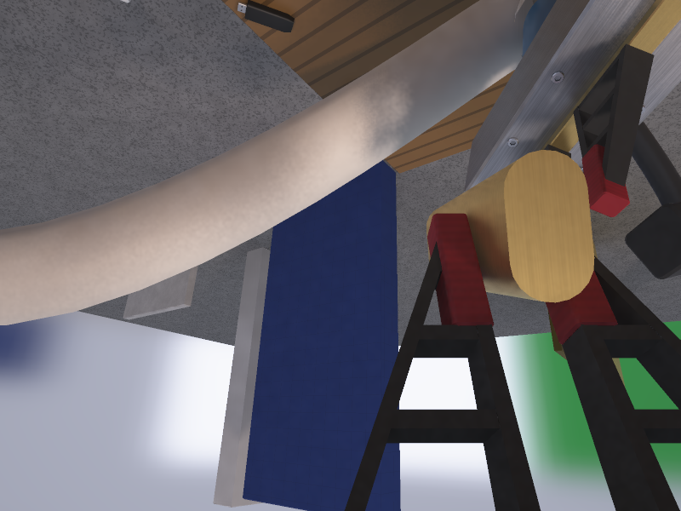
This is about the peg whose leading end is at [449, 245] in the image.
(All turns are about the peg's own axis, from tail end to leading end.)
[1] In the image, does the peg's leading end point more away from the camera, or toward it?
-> Away
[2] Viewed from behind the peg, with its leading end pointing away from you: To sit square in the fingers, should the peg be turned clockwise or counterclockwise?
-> Clockwise
